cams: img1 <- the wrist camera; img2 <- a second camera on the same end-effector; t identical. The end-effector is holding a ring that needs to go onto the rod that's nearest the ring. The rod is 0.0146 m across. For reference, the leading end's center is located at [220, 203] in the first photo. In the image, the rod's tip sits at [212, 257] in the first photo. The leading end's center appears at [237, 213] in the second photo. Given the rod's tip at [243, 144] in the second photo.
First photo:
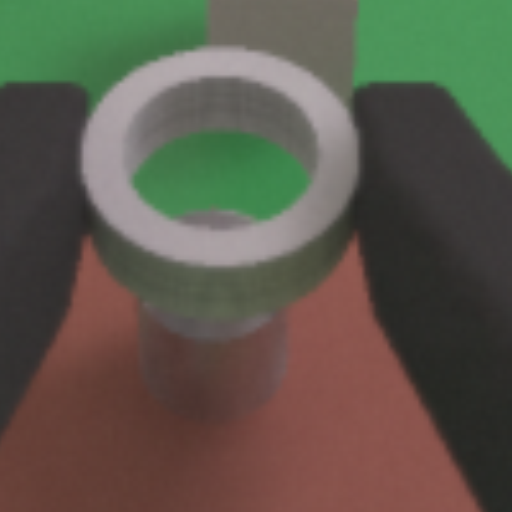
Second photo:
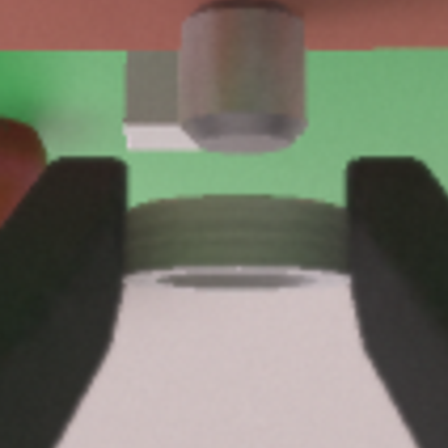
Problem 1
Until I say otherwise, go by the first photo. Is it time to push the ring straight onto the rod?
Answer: Yes. It's lined up and straight, so guide it straight on.
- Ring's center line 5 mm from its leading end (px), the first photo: [220, 164]
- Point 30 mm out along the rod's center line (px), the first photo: [210, 13]
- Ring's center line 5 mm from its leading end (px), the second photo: [237, 261]
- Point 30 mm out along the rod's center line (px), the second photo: [245, 446]
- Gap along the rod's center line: 7 mm
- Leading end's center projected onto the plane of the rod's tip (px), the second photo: [236, 144]
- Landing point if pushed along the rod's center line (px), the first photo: [220, 259]
